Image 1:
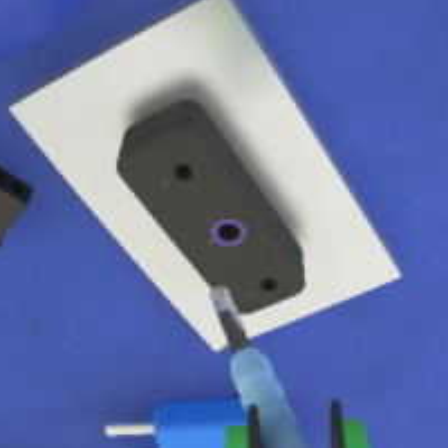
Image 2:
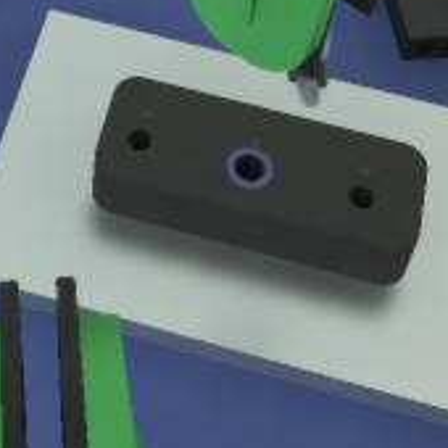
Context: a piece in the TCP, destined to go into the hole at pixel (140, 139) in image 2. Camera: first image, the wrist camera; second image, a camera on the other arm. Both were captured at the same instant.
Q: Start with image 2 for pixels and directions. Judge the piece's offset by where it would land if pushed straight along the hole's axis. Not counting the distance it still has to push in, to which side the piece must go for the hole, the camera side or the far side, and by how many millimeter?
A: To the far side, 3.7 mm.
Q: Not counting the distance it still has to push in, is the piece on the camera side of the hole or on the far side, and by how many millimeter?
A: On the camera side, 3.7 mm.
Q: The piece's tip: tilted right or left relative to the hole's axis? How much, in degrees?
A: right, 9°
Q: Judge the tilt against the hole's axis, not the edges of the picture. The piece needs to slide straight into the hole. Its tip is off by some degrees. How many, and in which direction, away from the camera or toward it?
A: 15 degrees, away from the camera.
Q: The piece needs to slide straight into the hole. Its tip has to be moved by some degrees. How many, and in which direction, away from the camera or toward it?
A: 15 degrees, toward the camera.
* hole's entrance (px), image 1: (269, 285)
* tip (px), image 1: (218, 293)
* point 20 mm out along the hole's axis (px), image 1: (271, 341)
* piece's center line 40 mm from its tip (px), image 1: (279, 436)
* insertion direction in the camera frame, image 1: [-0.06, -0.56, 0.83]
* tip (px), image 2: (310, 96)
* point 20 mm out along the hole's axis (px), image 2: (148, 77)
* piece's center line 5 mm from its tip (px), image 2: (309, 85)
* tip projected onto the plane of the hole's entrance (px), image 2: (285, 189)
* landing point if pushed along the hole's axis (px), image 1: (222, 208)
